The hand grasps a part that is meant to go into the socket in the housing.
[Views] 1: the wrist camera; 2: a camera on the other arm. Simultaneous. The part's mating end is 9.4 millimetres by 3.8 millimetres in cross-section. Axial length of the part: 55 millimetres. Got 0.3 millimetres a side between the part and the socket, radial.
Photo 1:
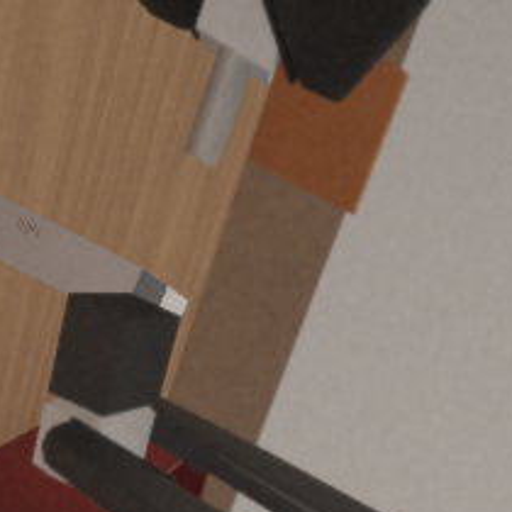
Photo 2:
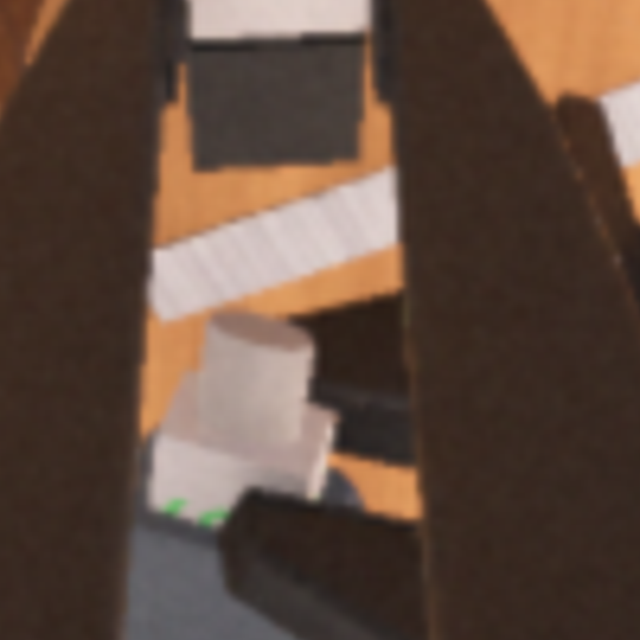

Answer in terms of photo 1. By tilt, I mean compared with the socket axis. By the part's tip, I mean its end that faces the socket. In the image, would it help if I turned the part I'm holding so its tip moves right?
Yes
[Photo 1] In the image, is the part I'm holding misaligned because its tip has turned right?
No
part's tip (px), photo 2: (260, 329)
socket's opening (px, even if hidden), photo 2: (272, 133)
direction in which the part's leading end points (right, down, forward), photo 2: [0.10, -0.79, -0.60]
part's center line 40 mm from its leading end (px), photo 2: (218, 623)
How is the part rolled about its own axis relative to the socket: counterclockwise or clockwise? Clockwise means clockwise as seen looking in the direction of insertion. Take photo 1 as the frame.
counterclockwise
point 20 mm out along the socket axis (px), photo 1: (168, 140)
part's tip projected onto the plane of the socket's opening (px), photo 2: (263, 166)
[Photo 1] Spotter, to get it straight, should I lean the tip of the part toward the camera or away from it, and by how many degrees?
Away from the camera, 3°
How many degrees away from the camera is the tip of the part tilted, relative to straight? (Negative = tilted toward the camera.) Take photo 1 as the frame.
-3°
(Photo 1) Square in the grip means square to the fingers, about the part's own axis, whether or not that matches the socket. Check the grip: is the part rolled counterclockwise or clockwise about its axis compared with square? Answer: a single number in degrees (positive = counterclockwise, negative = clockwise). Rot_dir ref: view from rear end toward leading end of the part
22
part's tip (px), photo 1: (199, 160)
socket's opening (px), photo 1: (128, 305)
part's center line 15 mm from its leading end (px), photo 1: (246, 29)
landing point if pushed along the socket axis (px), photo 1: (158, 317)
